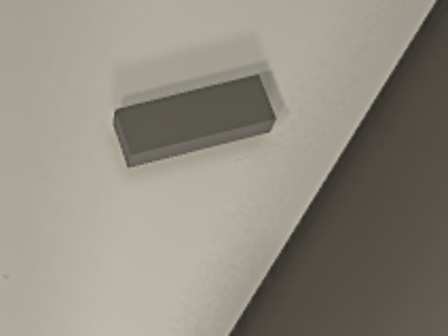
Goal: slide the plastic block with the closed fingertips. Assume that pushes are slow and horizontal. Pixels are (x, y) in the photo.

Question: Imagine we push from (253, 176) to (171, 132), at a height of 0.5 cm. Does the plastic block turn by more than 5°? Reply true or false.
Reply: true
